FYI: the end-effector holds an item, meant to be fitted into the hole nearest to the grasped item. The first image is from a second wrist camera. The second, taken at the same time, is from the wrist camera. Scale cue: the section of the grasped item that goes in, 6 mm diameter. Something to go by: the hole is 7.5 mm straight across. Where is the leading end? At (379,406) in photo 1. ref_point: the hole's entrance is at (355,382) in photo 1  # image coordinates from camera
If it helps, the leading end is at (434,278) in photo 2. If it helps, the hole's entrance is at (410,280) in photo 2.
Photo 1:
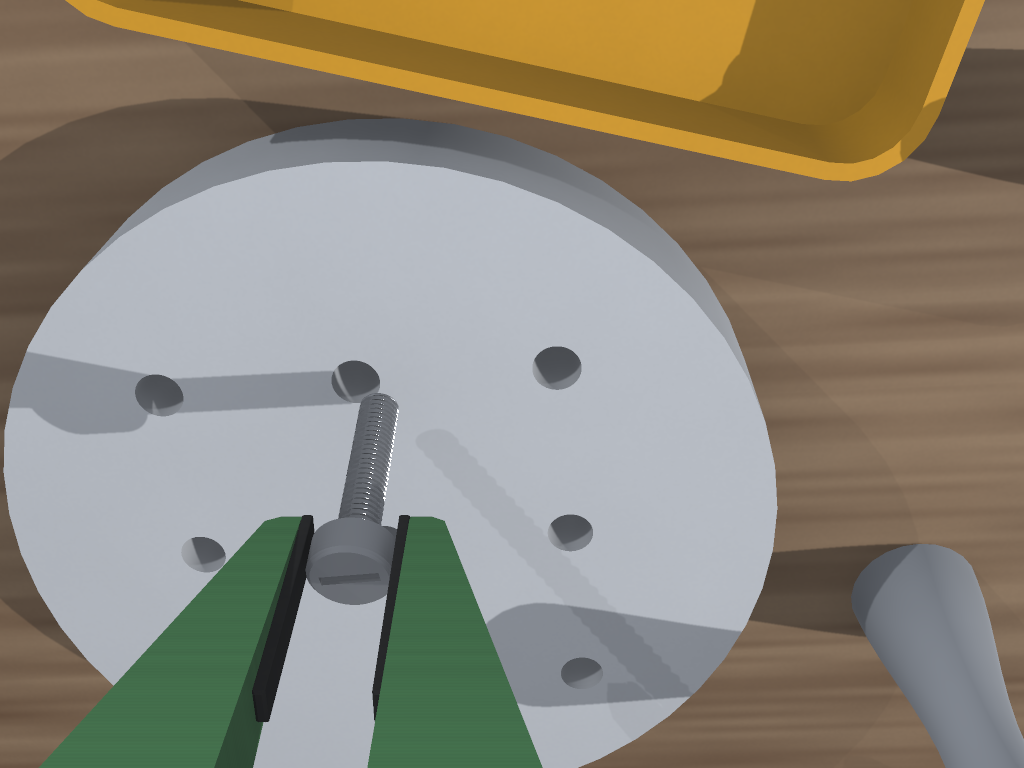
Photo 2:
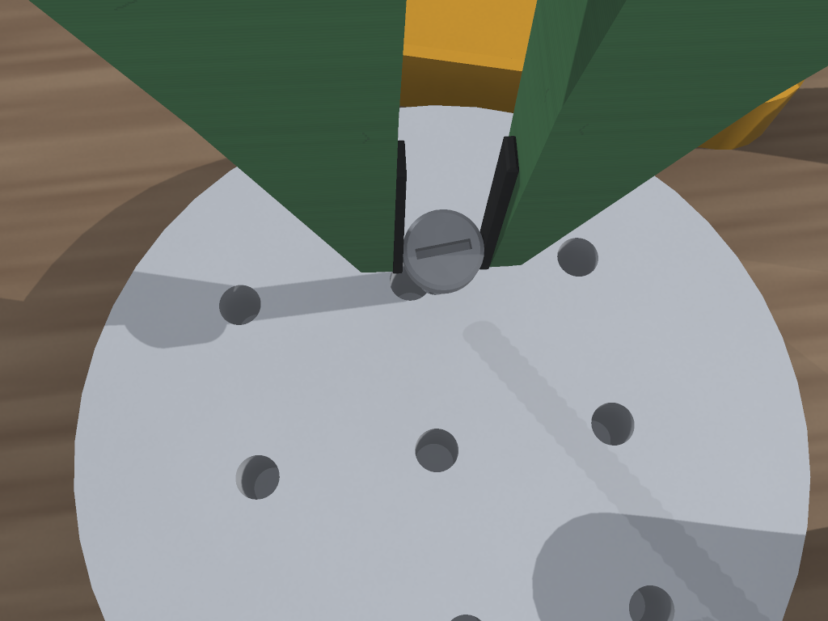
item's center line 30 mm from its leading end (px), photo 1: (353,559)
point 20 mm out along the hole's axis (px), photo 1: (334,452)
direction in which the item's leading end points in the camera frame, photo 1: [0.02, -0.64, 0.77]
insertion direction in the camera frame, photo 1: [0.02, -0.49, 0.87]
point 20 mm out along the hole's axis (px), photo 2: (410,242)
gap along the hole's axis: 5 mm
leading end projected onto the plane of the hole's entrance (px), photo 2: (434,287)
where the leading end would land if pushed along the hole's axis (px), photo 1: (383,390)
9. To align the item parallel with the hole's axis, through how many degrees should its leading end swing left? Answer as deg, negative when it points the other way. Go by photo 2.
-1
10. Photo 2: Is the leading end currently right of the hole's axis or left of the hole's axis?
right
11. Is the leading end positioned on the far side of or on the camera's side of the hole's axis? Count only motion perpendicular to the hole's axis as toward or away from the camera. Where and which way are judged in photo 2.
camera's side
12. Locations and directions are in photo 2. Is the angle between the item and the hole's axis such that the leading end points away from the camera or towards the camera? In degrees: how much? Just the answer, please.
away, 11 degrees
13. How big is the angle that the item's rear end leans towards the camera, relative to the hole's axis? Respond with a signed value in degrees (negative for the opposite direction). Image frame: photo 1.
-10
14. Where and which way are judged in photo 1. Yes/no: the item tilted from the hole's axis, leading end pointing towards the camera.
yes
